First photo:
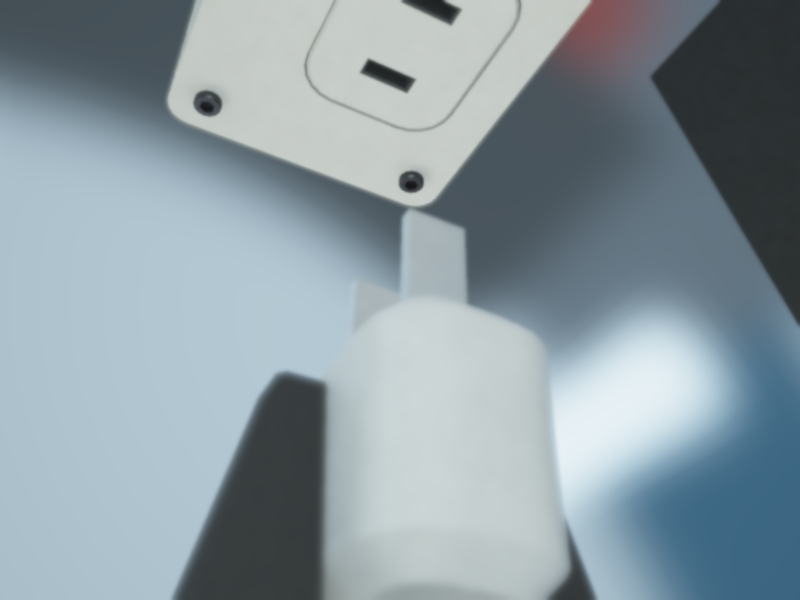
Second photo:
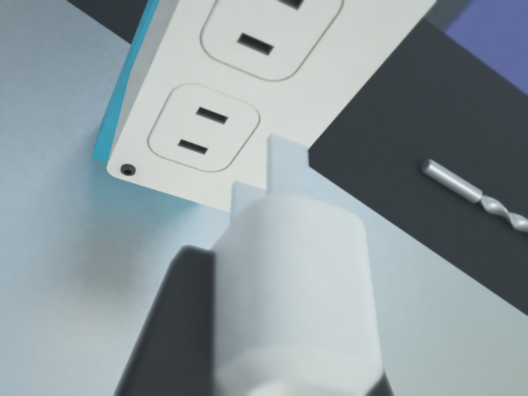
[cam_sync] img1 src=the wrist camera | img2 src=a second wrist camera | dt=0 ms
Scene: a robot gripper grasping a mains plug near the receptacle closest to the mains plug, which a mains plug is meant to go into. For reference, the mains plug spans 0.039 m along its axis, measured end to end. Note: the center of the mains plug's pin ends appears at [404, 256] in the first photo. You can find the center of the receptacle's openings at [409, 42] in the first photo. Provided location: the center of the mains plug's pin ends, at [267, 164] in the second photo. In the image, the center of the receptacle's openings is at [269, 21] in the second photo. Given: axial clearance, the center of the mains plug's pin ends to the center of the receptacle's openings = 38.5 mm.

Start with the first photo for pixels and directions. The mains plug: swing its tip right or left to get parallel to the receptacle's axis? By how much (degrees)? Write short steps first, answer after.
Tip at [404, 256]
30 mm back along its center line: [398, 522]
If it were straight, that would be at [400, 523]
The difference has a component of 2.4 px left
At about 11.67 px/mm, that's 2.4 / 11.67 = 0.2 mm
Its tail end leans asin(0.2 / 30) = 0° that way
So: 0°
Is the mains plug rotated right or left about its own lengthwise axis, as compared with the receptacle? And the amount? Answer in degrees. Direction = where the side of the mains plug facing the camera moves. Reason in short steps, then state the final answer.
Across its tip, its midline runs from [378, 247] to [430, 265]
Matched to the receptacle, that would run from [378, 247] to [430, 265]
So it's rolled about 0°
So: 0°
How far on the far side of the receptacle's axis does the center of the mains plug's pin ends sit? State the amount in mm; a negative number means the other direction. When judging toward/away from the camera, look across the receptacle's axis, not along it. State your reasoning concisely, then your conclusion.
The first photo: tip at [404, 256], receptacle at [409, 42]
The second photo: tip at [267, 164], receptacle at [269, 21]
Let g be the gap along the axis, d the offset away from the first photo's camera, and s the offset to the right in the first photo
s ≈ -0.1 mm
In the first photo it looks 22.0 mm out along the axis: 0.58 g + 0.82 d = 22.0
In the second photo it looks 22.0 mm out along the axis: 0.57 g - 0.82 d = 22.0
Solving: g = 38.3 mm, d = -0.2 mm
So: -0.2
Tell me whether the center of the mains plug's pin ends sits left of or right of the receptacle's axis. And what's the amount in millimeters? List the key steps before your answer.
Tip at [404, 256], receptacle at [409, 42]
Gap along the axis ≈ 38.5 mm
Pushed straight in, it lands at [408, 40]
Its miss has a component of 0.8 px left
Scale that way ≈ 7.34 px/mm
Offset = 0.8 / 7.34 = 0.1 mm
So: 0.1 mm left
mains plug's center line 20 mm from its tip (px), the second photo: [267, 273]
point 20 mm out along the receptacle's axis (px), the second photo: [268, 87]
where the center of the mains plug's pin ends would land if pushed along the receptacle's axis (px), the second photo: [269, 22]
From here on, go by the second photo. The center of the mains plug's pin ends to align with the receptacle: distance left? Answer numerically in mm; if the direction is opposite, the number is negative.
0.1
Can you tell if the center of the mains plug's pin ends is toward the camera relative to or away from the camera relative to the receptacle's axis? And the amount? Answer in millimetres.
0.2 mm away
